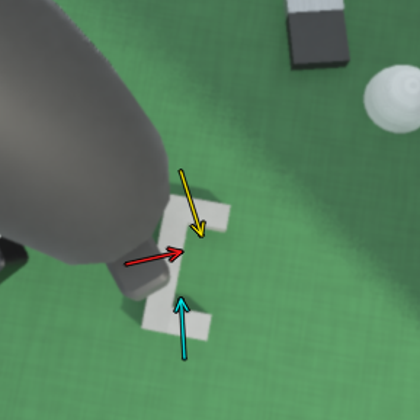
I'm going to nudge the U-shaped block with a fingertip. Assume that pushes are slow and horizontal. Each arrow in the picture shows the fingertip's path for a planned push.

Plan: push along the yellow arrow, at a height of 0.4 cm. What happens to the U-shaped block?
It slides, and turns clockwise by about 15° (seen from above).
